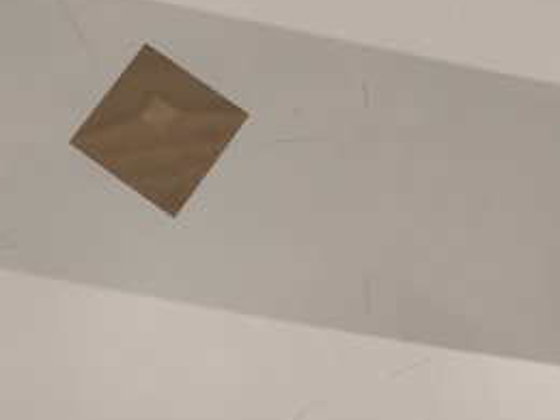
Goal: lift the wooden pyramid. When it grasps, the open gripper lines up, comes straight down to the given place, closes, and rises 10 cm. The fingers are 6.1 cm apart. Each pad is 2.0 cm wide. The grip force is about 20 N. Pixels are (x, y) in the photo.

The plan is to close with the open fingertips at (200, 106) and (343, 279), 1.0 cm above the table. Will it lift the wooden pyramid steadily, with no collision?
No
